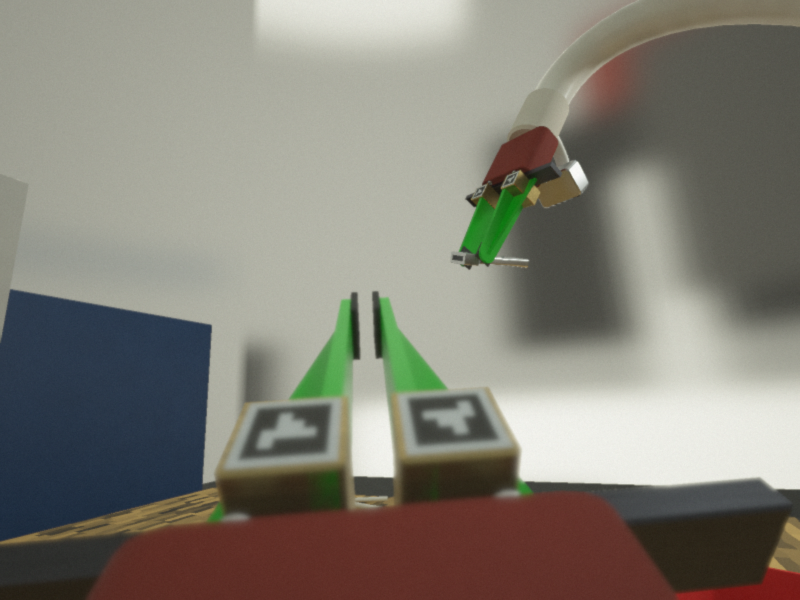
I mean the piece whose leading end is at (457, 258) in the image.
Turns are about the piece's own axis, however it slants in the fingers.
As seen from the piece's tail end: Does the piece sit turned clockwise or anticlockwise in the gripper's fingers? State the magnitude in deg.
Anticlockwise, 13°
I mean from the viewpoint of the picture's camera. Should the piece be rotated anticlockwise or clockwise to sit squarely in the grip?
Anticlockwise
